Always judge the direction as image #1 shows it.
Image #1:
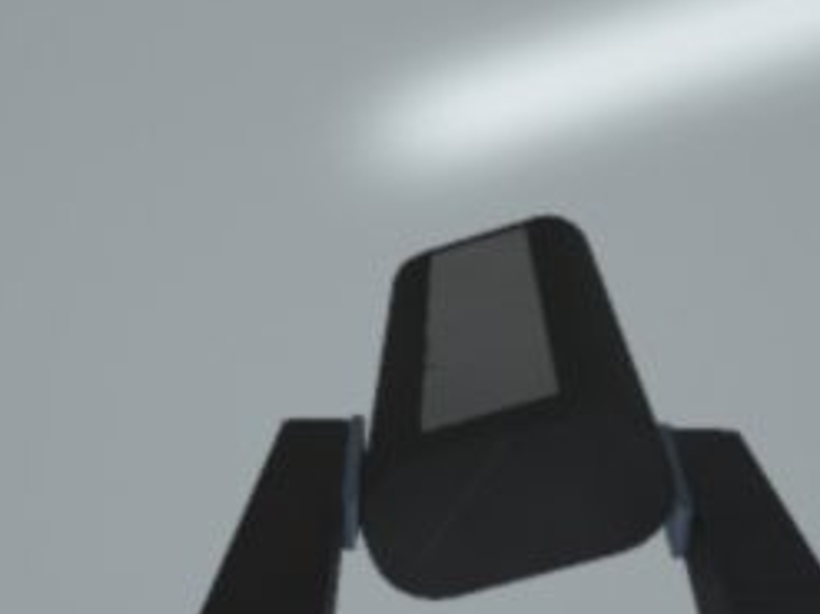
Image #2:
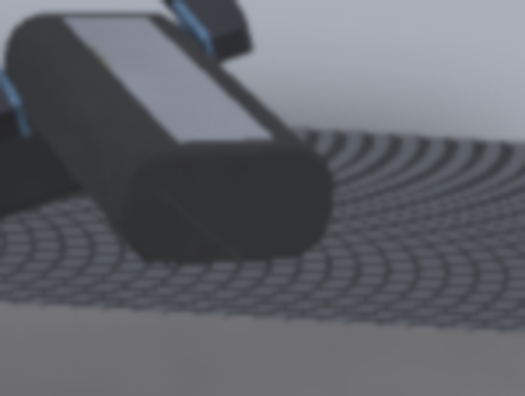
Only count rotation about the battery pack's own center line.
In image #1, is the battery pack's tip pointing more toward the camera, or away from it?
Away
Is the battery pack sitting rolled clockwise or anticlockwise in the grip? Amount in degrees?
19 degrees anticlockwise
